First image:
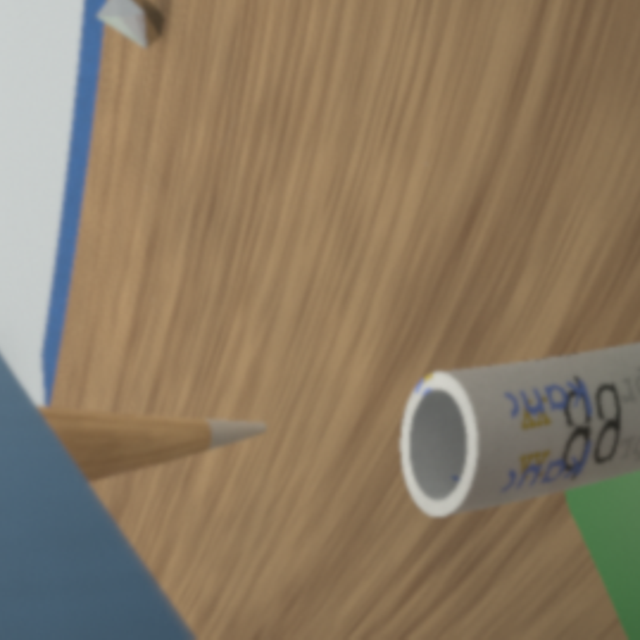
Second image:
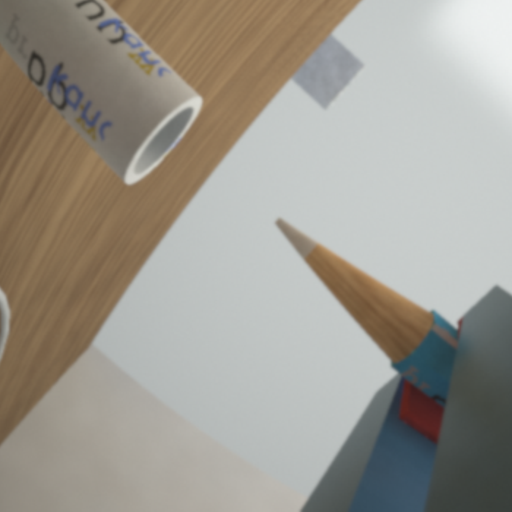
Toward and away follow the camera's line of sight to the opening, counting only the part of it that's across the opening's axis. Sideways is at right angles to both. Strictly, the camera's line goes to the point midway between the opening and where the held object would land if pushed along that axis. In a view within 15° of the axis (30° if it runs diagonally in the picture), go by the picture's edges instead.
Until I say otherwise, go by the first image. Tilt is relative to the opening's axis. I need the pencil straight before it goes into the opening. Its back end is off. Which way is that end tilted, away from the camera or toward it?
Toward the camera.
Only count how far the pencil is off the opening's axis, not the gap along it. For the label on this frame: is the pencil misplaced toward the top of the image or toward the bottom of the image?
Top
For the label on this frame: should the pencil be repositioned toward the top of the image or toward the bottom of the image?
Bottom
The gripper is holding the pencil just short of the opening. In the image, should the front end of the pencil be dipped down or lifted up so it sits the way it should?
down
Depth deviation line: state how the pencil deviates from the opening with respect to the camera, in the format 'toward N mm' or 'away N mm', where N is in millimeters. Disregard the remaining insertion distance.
away 3.7 mm
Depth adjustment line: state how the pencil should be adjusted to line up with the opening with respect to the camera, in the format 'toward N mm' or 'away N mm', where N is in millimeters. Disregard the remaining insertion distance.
toward 3.7 mm
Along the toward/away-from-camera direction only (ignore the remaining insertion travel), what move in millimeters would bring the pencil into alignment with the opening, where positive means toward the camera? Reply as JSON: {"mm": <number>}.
{"mm": 3.7}
